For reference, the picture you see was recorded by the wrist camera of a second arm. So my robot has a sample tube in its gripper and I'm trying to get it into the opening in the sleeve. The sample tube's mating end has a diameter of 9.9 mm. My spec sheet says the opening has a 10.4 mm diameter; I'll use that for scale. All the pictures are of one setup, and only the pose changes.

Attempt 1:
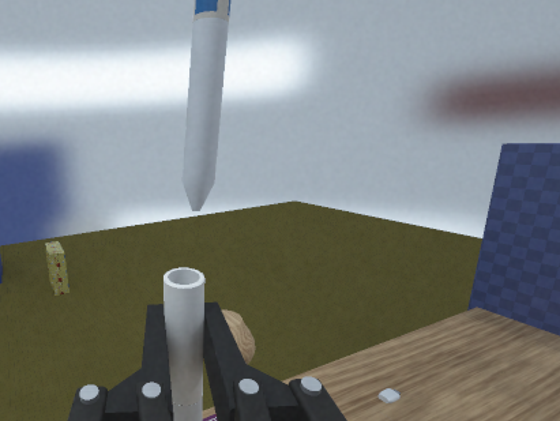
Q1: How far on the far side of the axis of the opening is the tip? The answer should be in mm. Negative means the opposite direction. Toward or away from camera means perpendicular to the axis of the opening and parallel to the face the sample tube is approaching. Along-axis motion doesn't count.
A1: 3

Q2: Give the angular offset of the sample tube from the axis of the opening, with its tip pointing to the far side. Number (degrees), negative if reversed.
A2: -9
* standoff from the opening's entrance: 21 mm

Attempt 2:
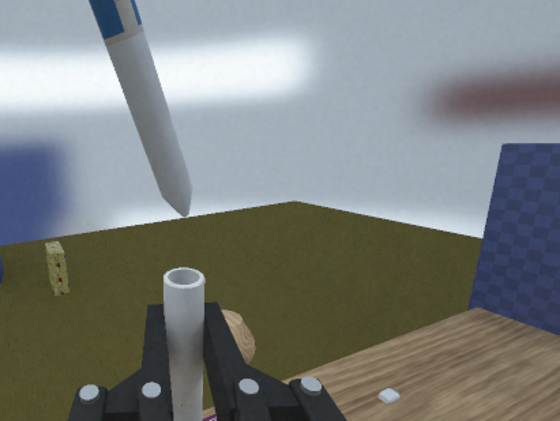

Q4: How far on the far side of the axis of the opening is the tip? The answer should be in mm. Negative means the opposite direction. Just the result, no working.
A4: 5

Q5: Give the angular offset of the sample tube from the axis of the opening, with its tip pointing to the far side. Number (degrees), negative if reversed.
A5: 14
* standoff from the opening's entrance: 19 mm

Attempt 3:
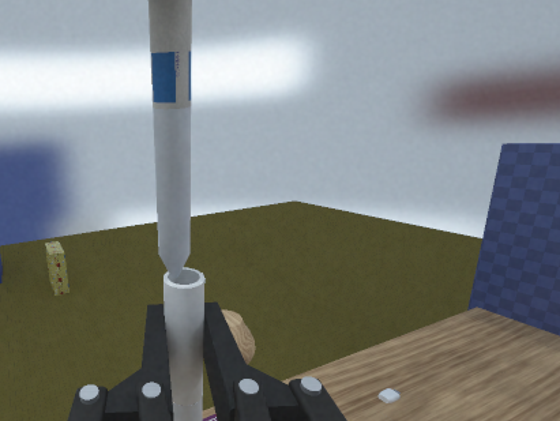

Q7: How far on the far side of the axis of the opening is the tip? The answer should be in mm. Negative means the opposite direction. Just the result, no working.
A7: 0

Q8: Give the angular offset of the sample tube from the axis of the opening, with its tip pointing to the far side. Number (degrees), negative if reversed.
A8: 6
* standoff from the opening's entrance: 0 mm

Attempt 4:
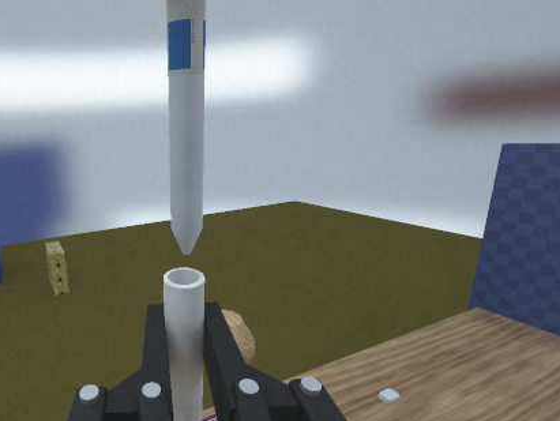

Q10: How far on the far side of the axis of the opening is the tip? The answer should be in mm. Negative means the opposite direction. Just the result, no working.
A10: 2

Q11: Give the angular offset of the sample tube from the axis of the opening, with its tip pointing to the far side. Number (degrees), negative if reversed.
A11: 0
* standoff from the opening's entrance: 7 mm

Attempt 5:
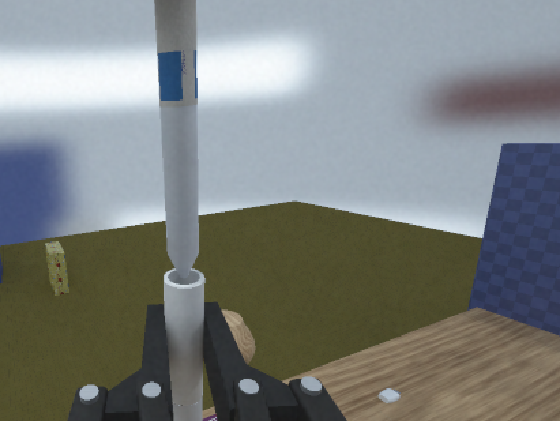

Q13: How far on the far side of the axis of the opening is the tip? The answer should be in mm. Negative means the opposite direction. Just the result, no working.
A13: 0

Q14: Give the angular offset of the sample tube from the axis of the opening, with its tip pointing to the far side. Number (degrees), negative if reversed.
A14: 3
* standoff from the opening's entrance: 0 mm

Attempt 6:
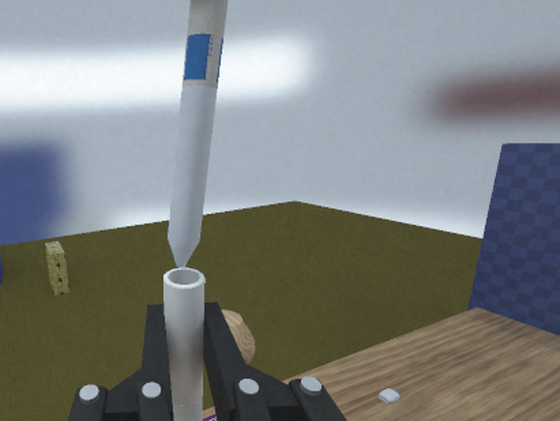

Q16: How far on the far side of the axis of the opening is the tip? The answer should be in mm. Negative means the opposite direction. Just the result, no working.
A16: -2

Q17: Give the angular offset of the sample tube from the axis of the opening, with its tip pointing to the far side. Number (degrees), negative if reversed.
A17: -8
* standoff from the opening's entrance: 5 mm

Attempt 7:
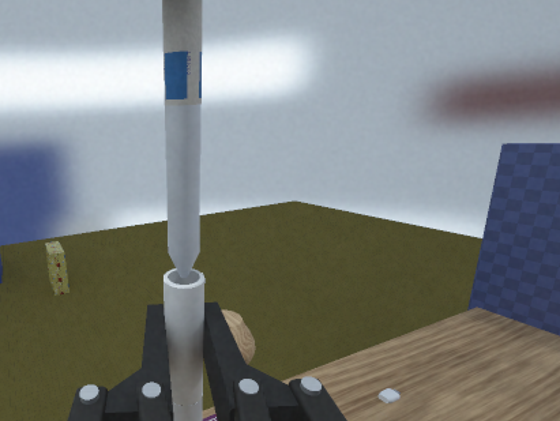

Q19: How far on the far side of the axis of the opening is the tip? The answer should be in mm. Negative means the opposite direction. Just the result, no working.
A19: 0

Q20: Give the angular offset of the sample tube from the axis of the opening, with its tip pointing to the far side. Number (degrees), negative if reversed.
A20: 0
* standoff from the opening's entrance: 0 mm

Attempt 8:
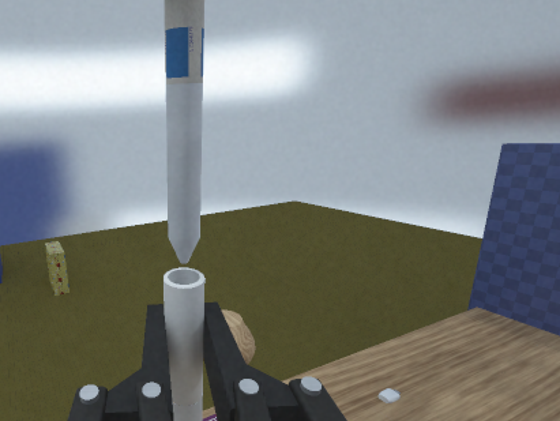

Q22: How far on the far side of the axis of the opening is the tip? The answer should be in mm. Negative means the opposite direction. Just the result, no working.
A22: 0

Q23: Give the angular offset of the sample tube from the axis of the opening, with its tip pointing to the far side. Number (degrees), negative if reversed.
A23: 0
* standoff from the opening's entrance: 5 mm
